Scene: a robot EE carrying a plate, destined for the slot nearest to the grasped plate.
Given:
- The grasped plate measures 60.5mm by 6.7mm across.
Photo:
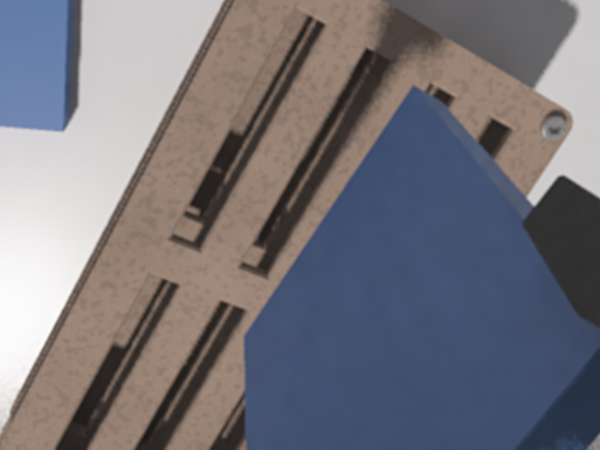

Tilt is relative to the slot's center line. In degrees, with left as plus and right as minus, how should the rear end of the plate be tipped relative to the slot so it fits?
-2°
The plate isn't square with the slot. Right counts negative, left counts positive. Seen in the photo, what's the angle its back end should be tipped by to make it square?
-2°
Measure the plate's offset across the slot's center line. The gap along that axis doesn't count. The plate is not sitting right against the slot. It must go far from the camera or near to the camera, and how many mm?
Far from the camera, by 1.2 mm.
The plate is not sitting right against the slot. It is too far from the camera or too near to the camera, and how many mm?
Too near to the camera, by 1.2 mm.
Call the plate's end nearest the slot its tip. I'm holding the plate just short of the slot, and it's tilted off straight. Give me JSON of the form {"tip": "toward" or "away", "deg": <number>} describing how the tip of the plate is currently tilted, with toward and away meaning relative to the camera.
{"tip": "toward", "deg": 2}
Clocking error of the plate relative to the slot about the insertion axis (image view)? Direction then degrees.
CW 2 deg
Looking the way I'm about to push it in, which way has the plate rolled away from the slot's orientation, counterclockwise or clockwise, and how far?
Clockwise, 2°.
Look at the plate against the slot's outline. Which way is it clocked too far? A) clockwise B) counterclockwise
A
